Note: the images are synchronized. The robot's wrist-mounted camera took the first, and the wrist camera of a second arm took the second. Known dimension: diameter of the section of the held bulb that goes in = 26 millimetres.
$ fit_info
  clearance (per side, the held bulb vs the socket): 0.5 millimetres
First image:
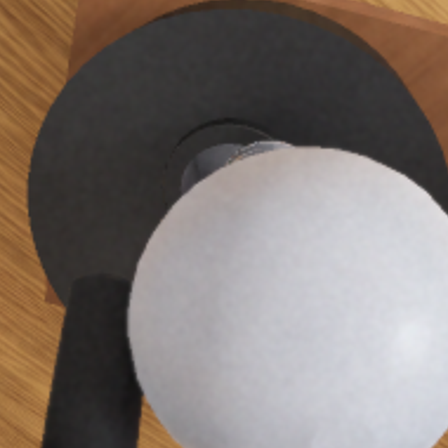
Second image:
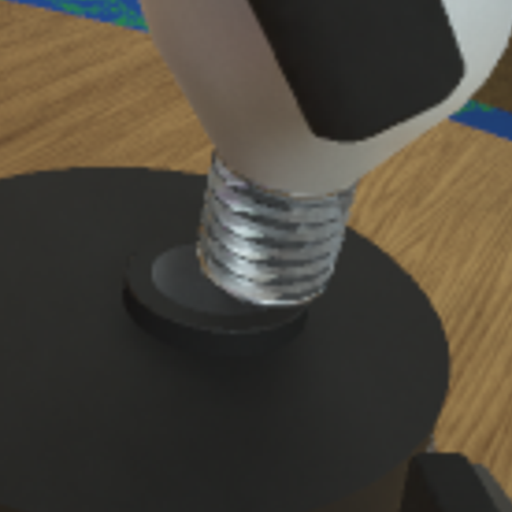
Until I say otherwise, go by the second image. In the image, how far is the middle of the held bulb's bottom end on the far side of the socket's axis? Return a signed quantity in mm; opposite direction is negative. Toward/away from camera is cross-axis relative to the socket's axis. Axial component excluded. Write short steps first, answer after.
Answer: The second image: leading end at (263, 264), socket at (219, 276)
The first image: leading end at (268, 187), socket at (230, 192)
Let g be the gap along the axis, d the offset away from the second image's camera, and s the offset to the right in the second image
s ≈ 8.1 mm
In the second image it looks 3.4 mm out along the axis: 0.86 g + 0.52 d - 0.01 s = 3.4
In the first image it looks 8.5 mm across the axis (right is positive): -1.0 d - 0.01 s = 8.5
Solving: g = 9.2 mm, d = -8.6 mm
Final answer: -8.6
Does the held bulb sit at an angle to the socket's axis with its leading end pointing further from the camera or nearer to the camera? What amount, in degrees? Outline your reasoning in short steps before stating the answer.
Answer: If it were straight, the held bulb would be seen about 60° from end-on
It's seen about 51° from end-on
Its rear end leans 60 - 51 = 9° nearer to the camera, so its leading end points further from the camera
Final answer: further, 9 degrees
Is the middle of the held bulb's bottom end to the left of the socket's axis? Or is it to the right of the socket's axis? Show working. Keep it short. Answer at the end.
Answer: Leading end at (263, 264), socket at (219, 276)
Gap along the axis ≈ 9.3 mm
Pushed straight in, it lands at (256, 306)
Its miss has a component of 41.7 px to the right
Scale that way ≈ 5.14 px/mm
Offset = 41.7 / 5.14 = 8.1 mm
Final answer: right
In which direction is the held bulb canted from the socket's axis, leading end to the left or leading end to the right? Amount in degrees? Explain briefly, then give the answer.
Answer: Leading end at (263, 264)
30 mm back along its center line: (293, 128)
If it were straight, that would be at (287, 115)
The difference has a component of 7.4 px to the right
At about 5.95 px/mm, that's 7.4 / 5.95 = 1.2 mm
Its rear end leans asin(1.2 / 30) = 2° that way, so its leading end points to the left
Final answer: left, 2 degrees
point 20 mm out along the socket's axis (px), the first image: (221, 224)
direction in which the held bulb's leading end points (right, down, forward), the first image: [-0.16, -0.28, 0.95]
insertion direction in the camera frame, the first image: [0.00, -0.28, 0.96]
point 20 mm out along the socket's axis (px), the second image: (231, 186)
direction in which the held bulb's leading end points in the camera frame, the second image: [-0.10, 0.68, 0.73]
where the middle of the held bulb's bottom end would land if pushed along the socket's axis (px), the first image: (270, 173)
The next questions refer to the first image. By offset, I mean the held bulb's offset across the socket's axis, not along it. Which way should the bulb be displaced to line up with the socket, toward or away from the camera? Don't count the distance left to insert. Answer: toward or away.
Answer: away
